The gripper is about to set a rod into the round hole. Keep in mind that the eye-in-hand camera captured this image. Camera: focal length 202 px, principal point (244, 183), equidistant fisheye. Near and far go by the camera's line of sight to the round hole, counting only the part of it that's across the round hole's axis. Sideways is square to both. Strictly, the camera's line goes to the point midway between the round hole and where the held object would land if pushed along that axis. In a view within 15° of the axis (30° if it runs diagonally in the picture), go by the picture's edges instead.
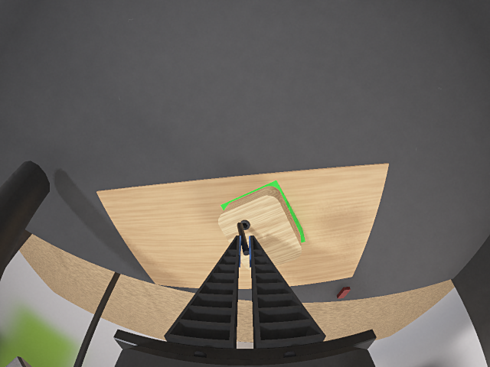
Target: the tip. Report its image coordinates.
(239, 224)
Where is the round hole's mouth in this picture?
(244, 225)
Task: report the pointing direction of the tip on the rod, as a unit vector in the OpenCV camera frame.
[-0.16, -0.39, 0.91]
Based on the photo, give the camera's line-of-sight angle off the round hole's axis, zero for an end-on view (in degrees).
30 deg
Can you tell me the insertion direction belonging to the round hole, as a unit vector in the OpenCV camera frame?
[0.19, -0.28, 0.94]
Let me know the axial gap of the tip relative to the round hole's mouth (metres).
0.0079 m
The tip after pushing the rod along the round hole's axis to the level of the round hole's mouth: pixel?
(241, 220)
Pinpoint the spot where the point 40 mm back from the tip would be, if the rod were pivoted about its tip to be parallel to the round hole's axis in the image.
(228, 248)
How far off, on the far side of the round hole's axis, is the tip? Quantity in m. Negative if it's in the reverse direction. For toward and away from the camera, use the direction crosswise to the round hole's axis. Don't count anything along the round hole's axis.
-0.0036
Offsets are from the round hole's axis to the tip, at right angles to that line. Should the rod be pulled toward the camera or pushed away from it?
pushed
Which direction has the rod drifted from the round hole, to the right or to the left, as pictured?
It has drifted to the left.
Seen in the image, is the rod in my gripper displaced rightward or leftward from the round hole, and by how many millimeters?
Leftward, 4.9 mm
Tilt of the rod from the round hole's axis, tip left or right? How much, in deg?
left, 21 deg
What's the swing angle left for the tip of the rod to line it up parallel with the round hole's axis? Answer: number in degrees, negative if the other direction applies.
-21
